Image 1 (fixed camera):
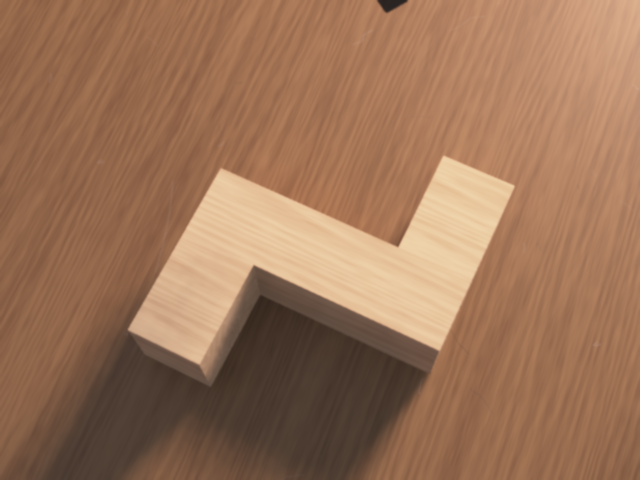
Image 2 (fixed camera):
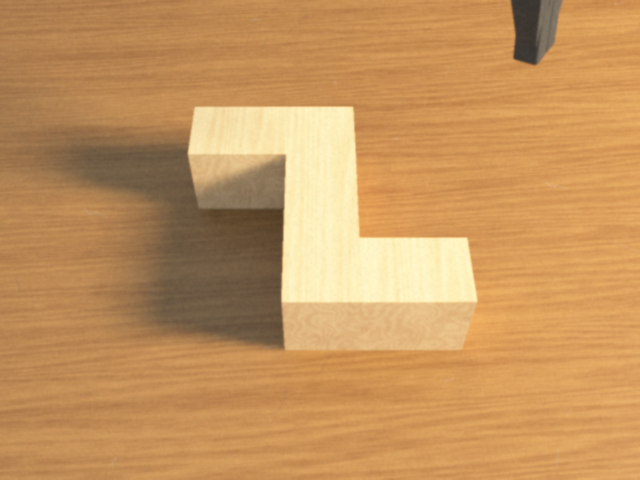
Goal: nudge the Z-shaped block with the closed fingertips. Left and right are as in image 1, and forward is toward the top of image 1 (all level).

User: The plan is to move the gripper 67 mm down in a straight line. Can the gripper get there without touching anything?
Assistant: Yes.
